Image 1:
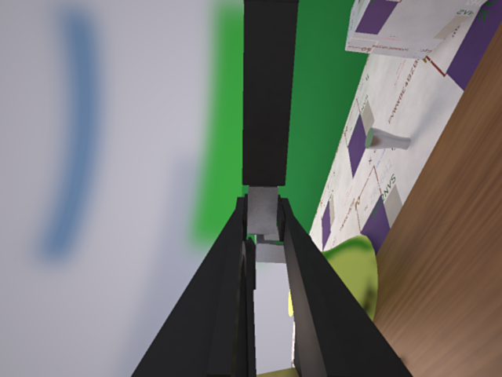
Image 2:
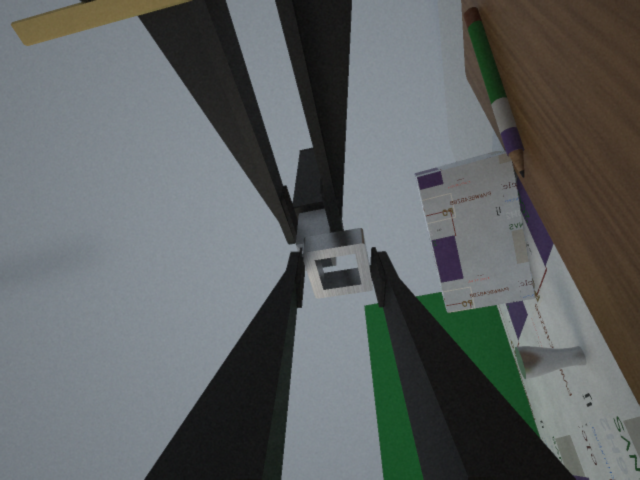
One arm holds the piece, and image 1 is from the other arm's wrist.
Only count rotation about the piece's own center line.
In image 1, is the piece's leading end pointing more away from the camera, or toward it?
Toward
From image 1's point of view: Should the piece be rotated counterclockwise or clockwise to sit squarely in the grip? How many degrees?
12.3 degrees counterclockwise
